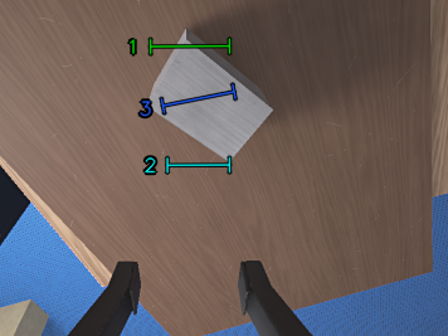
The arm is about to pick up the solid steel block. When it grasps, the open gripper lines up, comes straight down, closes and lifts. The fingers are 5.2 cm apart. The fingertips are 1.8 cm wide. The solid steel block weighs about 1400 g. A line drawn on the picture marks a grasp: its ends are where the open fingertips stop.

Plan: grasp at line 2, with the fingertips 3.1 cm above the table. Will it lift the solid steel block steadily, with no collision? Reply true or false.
false
